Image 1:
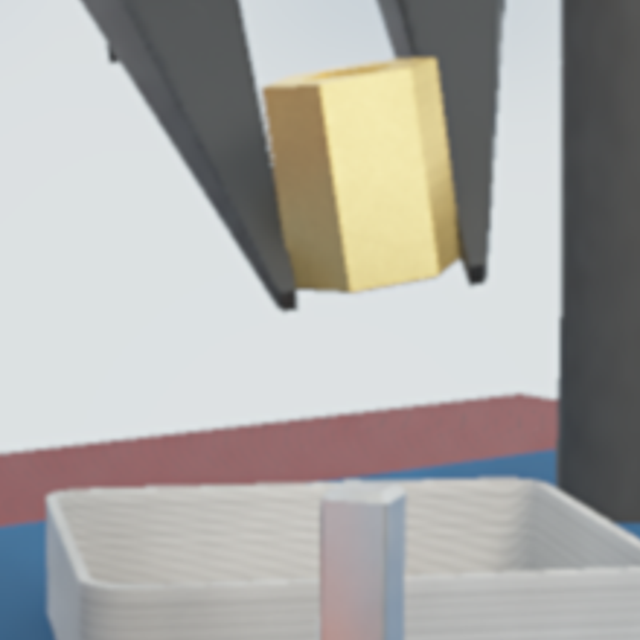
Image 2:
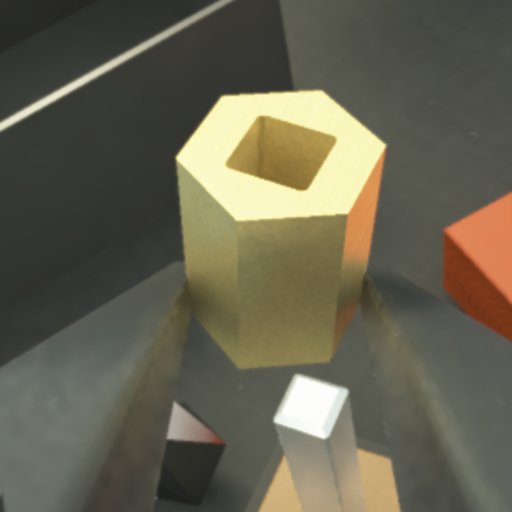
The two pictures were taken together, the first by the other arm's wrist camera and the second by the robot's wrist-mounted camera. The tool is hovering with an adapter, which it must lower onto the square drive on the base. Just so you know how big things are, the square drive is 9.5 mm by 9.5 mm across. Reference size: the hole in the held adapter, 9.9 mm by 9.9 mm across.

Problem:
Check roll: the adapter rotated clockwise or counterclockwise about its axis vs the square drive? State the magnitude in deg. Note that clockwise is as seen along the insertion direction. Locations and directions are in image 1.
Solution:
0°
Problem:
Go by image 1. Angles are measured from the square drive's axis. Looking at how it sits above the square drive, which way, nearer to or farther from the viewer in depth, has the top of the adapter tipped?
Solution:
Toward the viewer
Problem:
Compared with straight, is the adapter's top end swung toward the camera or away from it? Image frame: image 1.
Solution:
The top end is swung toward the camera.
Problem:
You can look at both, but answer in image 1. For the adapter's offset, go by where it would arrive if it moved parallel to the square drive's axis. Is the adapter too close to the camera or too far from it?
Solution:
Too far
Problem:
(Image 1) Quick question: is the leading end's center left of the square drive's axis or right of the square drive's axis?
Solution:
Right
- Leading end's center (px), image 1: (377, 275)
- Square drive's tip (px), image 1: (364, 485)
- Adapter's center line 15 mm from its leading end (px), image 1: (361, 162)
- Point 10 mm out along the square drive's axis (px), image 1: (365, 412)
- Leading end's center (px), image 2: (276, 305)
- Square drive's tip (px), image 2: (310, 401)
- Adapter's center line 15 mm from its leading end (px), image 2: (279, 226)
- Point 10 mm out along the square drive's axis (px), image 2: (302, 369)
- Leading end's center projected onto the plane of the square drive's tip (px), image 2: (301, 407)
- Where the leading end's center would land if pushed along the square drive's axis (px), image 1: (374, 484)
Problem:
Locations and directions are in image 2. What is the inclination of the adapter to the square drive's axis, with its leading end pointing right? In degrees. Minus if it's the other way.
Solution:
-10
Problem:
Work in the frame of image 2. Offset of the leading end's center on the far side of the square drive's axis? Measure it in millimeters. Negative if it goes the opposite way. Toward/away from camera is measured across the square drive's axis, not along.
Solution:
-1
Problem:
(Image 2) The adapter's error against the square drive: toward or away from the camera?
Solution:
Toward
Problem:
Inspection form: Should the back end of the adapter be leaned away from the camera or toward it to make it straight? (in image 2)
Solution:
The back end should be leaned 2° toward the camera.
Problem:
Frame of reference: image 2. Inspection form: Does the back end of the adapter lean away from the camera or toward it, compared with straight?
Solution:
The back end leans 2° away from the camera.
